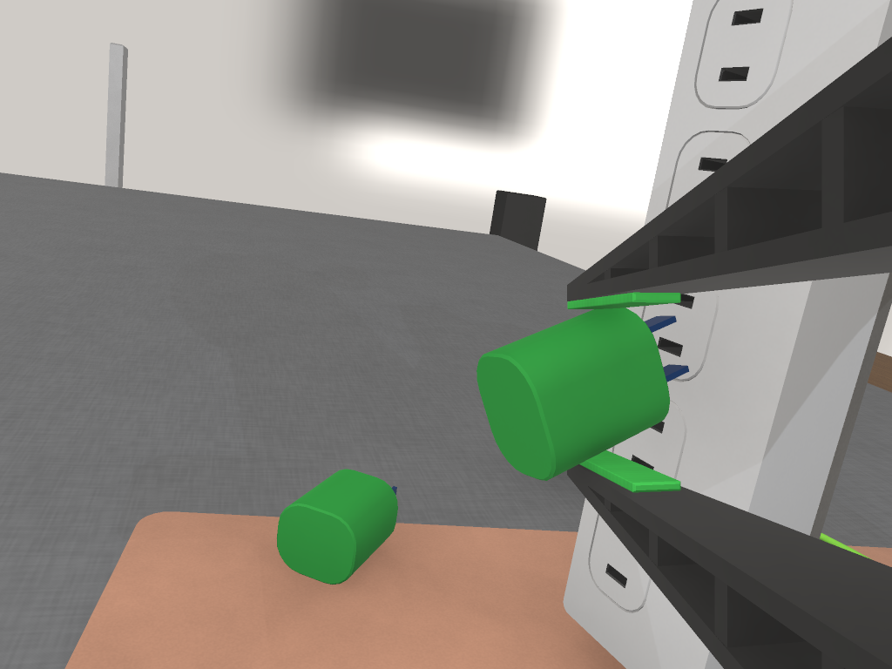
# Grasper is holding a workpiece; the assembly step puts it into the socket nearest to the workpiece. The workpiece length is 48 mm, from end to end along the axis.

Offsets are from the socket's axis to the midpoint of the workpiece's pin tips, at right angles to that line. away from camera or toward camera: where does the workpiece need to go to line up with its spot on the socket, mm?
away from camera, 6.3 mm

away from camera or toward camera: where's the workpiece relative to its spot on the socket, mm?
toward camera, 6.3 mm

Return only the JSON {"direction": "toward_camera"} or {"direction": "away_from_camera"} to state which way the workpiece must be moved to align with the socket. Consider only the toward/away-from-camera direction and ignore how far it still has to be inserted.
{"direction": "away_from_camera"}

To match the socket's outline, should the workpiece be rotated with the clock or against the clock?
with

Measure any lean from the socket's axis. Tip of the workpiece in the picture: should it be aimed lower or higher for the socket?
lower

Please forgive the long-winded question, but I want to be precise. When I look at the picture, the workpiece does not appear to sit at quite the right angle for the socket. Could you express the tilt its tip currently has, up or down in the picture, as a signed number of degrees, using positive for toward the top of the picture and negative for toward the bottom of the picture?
+20°

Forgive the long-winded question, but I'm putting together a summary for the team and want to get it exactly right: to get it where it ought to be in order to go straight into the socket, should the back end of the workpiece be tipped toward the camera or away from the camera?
Toward

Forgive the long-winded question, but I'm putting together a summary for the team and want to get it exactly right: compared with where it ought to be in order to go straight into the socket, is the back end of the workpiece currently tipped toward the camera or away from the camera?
Away

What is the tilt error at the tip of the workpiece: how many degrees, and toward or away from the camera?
6° toward the camera

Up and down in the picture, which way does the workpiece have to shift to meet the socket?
Up

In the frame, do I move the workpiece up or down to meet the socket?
up
